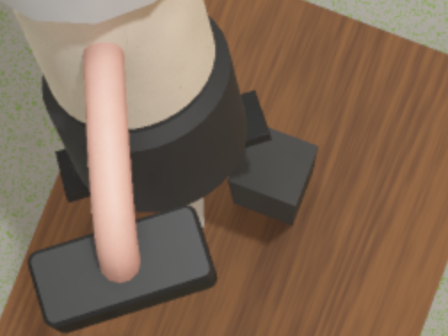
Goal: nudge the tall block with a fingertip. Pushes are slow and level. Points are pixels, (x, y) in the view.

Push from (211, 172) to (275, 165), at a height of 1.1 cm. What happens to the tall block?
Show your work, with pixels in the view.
In the view, it goes mostly right.
The center of mass is at (273, 176). Projected to the push's height, it's at (273, 185).
The push's line passes above the center of mass.
Pushing right, above the center of mass, turns it clockwise.
Answer: It slides, and turns clockwise by about 40° (seen from above).
